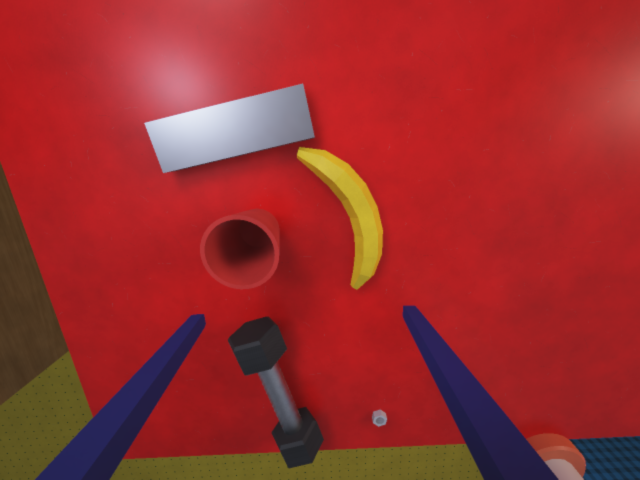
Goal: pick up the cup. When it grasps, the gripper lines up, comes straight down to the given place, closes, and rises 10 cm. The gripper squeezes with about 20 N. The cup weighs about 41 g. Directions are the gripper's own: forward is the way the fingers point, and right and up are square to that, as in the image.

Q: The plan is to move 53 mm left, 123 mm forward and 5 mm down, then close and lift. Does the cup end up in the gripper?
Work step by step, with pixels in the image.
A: Open fingertips: [198, 250] and [303, 245]
Their height above the table: 42 mm
Way in: clear.
The fingers overlap it by 32 mm from their tips.
Width at the pads: 60 mm
Once gripped, the pads press on it head-on.
Weight: about 41 g
Center of mass: [250, 239], 7 mm horizontally from the middle of where it's gripped
The pads can hold that.
Answer: Yes
